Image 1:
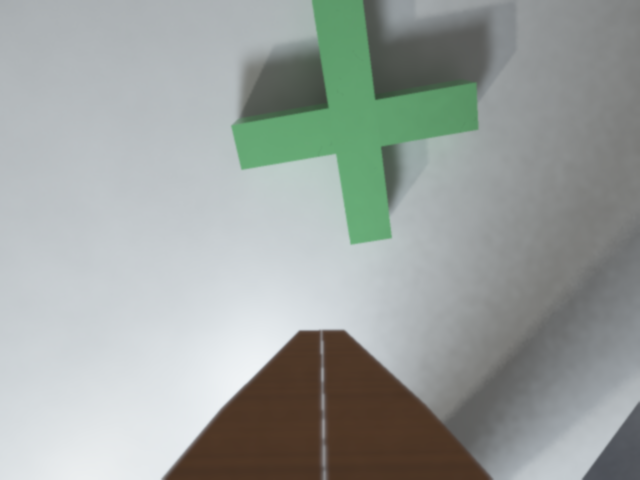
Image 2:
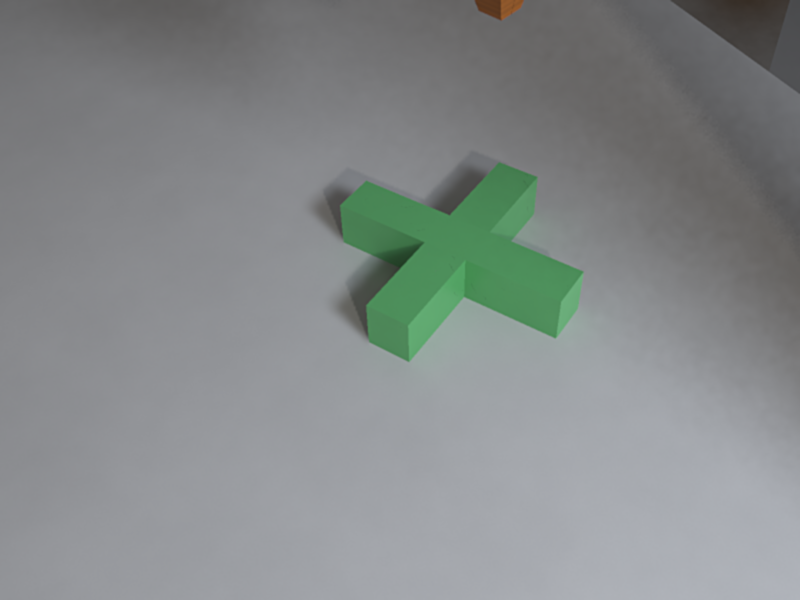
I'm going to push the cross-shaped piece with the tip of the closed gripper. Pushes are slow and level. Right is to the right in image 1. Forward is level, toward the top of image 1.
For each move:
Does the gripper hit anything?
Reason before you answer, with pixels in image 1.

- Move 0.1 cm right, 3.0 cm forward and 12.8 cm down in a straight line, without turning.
Path of the gripper's tip: [321, 344] to [321, 143]
Height above the table: 17.9 cm to 5.1 cm
Nothing is in the way.
Answer: No
